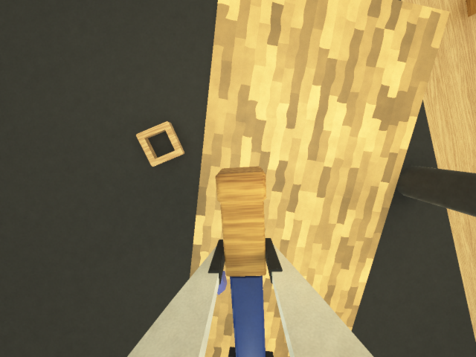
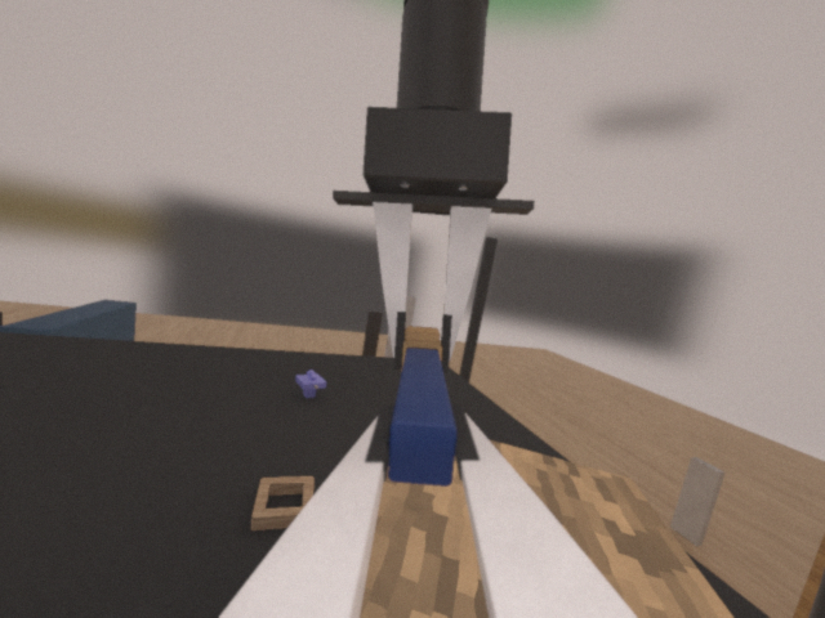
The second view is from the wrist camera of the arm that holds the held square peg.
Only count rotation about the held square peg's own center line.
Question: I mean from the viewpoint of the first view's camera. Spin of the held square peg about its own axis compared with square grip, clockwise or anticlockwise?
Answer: Anticlockwise
